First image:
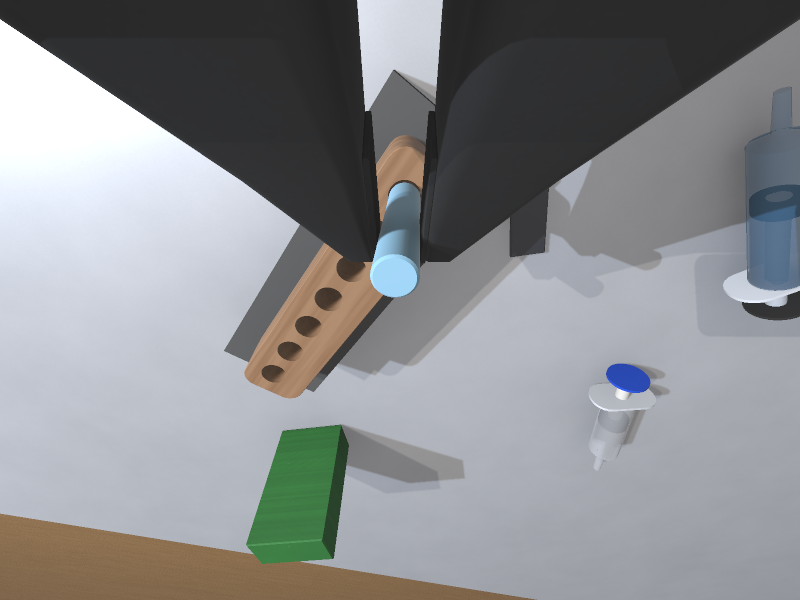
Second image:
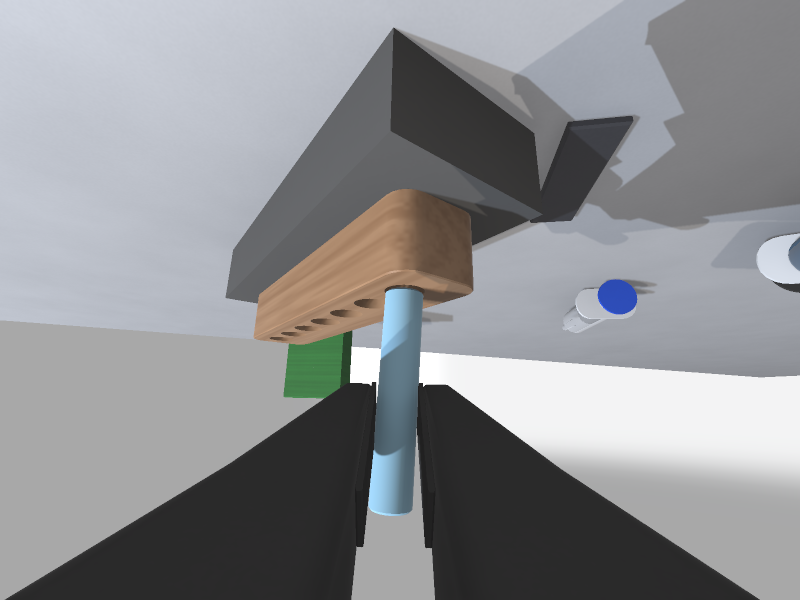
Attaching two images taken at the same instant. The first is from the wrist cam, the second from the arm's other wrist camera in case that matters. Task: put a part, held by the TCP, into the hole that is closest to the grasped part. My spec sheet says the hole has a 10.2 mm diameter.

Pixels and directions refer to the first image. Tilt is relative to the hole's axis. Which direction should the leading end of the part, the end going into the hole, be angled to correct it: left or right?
left
